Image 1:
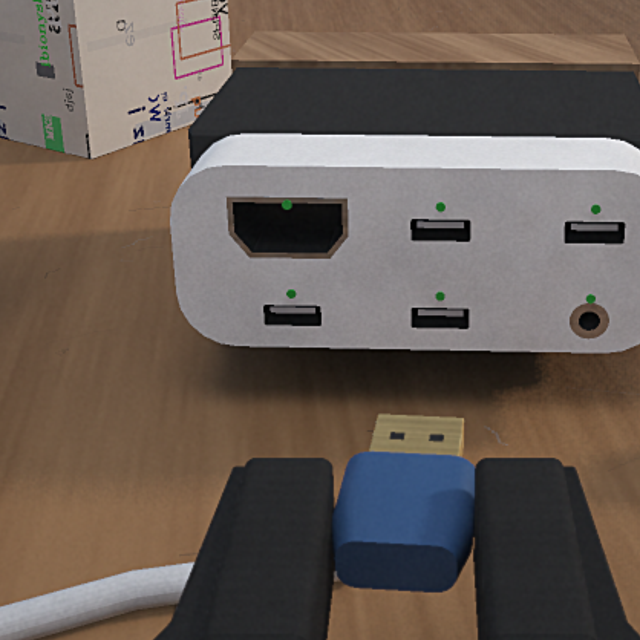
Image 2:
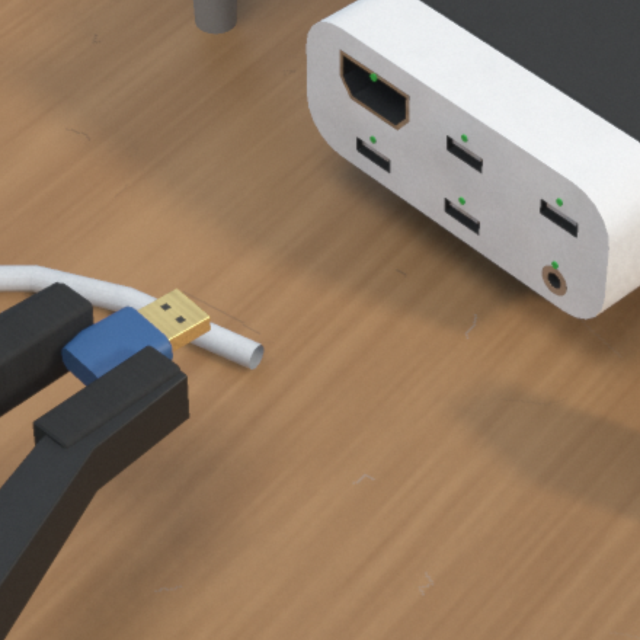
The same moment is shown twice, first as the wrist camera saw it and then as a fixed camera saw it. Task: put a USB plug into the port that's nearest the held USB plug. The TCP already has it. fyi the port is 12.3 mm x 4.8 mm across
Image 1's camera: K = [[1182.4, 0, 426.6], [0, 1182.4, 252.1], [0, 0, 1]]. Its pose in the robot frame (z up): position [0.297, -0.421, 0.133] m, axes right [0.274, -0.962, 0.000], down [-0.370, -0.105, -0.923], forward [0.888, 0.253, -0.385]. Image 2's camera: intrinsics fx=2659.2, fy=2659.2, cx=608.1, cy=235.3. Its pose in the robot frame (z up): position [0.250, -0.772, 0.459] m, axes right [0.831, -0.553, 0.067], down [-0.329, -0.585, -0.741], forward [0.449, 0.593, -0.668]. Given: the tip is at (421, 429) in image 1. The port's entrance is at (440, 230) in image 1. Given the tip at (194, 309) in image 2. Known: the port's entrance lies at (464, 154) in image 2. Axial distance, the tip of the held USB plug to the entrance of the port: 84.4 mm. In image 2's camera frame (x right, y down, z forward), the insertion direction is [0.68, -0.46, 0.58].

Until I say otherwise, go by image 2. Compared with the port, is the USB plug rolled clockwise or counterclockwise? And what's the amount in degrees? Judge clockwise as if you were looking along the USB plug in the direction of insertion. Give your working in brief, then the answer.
Across its tip, its midline runs from (177, 294) to (211, 323)
Matched to the port, that would run from (177, 294) to (211, 323)
So it's rolled about 0°
Final answer: 0°
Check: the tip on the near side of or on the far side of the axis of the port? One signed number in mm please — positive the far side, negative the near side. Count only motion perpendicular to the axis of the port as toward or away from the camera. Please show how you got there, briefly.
Image 2: tip at (194, 309), port at (464, 154)
Image 1: tip at (421, 429), port at (440, 230)
Let g be the gap along the axis, d the offset away from image 2's camera, and s the offset downward in image 2
s ≈ -2.4 mm
In image 2 it looks 68.9 mm out along the axis: 0.83 g + 0.55 d = 68.9
In image 1 it looks -0.4 mm across the axis (right is positive): -0.57 d + 0.82 s = -0.4
Solving: g = 84.8 mm, d = -2.8 mm
Final answer: -2.8
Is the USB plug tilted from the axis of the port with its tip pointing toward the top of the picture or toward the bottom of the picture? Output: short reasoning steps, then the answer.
Tip at (194, 309)
30 mm back along its center line: (82, 371)
If it were straight, that would be at (87, 374)
The difference has a component of 5.0 px toward the top of the picture
At about 4.66 px/mm, that's 5.0 / 4.66 = 1.1 mm
Its rear end leans asin(1.1 / 30) = 2° that way, so its tip points toward the bottom of the picture
Final answer: Down
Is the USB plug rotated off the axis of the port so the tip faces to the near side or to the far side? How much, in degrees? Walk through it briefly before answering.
Tip at (194, 309)
30 mm back along its center line: (82, 371)
If it were straight, that would be at (87, 374)
The difference has a component of 2.0 px to the far side
At about 1.94 px/mm, that's 2.0 / 1.94 = 1.0 mm
Its rear end leans asin(1.0 / 30) = 2° that way, so its tip points to the near side
Final answer: 2° to the near side
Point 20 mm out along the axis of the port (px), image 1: (437, 269)
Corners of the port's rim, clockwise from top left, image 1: (410, 219), (470, 219), (470, 241), (410, 240)
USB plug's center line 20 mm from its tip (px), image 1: (405, 514)
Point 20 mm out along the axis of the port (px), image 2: (404, 191)
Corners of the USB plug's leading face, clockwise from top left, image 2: (177, 287), (210, 316), (211, 330), (178, 302)
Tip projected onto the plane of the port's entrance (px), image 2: (464, 142)
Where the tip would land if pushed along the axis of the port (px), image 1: (440, 213)
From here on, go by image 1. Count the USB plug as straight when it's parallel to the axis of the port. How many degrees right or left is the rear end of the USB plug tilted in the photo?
3° left.
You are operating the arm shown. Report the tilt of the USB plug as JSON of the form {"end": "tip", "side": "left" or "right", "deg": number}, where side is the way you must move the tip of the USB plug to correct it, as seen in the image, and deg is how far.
{"end": "tip", "side": "left", "deg": 3}
